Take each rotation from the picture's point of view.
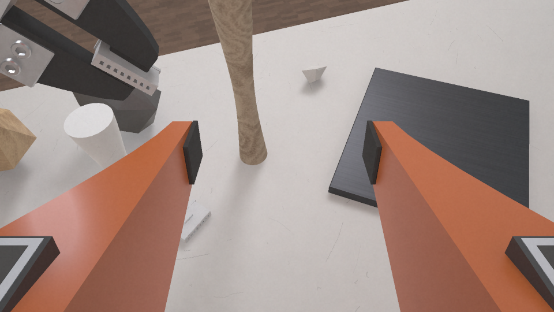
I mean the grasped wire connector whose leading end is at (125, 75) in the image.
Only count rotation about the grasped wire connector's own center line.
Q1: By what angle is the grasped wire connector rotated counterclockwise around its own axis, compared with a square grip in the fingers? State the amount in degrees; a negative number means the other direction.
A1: 3
